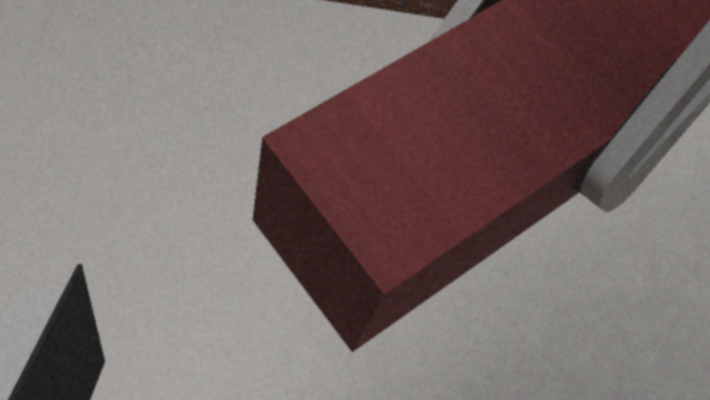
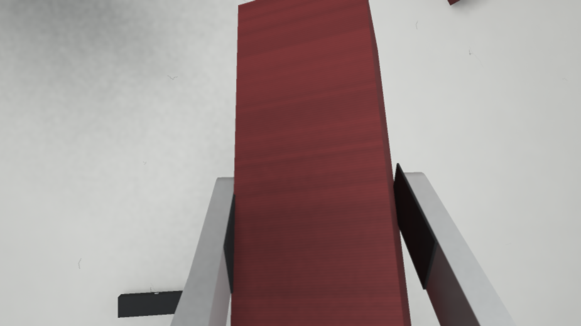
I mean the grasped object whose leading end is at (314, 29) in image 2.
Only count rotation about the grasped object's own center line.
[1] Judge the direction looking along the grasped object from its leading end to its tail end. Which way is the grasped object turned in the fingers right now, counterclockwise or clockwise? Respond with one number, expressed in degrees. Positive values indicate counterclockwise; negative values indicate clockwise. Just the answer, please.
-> -18
